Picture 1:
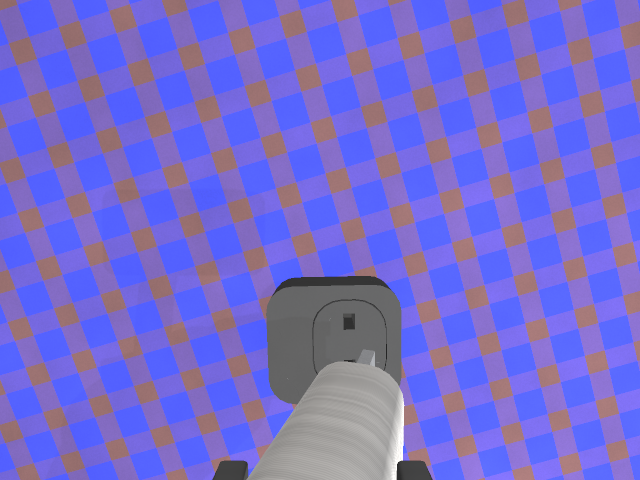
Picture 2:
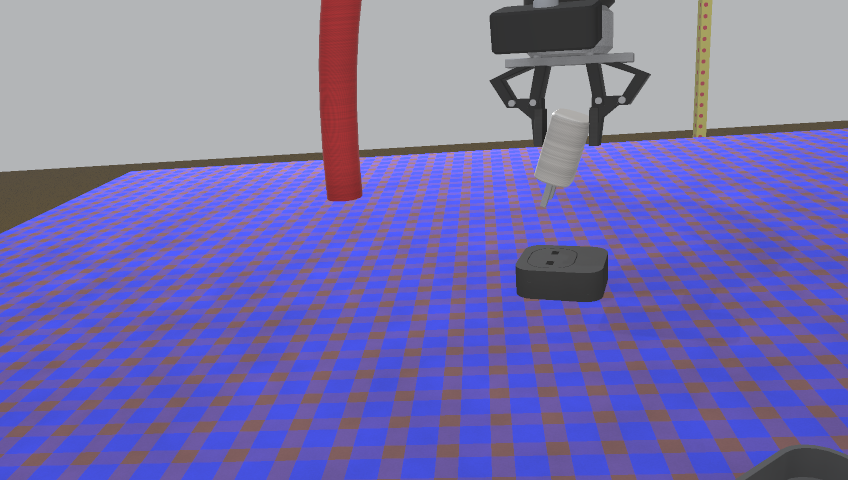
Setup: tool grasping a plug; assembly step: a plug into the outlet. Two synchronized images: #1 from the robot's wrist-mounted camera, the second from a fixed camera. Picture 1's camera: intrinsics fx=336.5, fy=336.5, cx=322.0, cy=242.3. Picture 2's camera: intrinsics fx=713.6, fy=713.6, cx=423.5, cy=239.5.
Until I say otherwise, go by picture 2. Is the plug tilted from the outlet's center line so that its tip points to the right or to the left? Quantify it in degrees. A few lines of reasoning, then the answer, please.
Tip at (546, 202)
50 mm back along its center line: (566, 135)
If it were straight, that would be at (544, 132)
The difference has a component of 22.0 px to the right
At about 1.47 px/mm, that's 22.0 / 1.47 = 15.0 mm
Its rear end leans asin(15.0 / 50) = 17° that way, so its tip points to the left
So: left, 17°

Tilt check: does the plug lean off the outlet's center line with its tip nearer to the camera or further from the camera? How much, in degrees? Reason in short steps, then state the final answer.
If it were straight, the plug would be seen about 75° from end-on
It's seen about 73° from end-on
Its rear end leans 75 - 73 = 2° nearer to the camera, so its tip points further from the camera
So: further, 2°

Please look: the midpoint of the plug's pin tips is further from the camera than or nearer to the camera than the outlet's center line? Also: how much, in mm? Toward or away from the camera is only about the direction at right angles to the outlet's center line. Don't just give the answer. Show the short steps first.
Picture 2: tip at (546, 202), outlet at (552, 257)
Picture 1: tip at (368, 390), outlet at (349, 344)
Let g be the gap along the axis, d the offset away from picture 2's camera, and s the offset to the right in picture 2
s ≈ -3.5 mm
In picture 2 it looks 39.9 mm out along the axis: 0.94 g + 0.34 d = 39.9
In picture 1 it looks 15.4 mm out along the axis: 0.38 g + 0.92 d + 0.01 s = 15.4
Solving: g = 42.8 mm, d = -0.9 mm
So: nearer, 0.9 mm
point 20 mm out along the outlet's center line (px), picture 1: (353, 364)
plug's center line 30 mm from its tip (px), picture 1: (347, 451)
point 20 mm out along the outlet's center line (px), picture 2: (552, 231)
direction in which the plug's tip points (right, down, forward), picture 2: [-0.22, 0.90, 0.39]
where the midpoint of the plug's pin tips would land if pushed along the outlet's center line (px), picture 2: (547, 258)
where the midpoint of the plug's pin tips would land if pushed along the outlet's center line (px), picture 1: (356, 341)
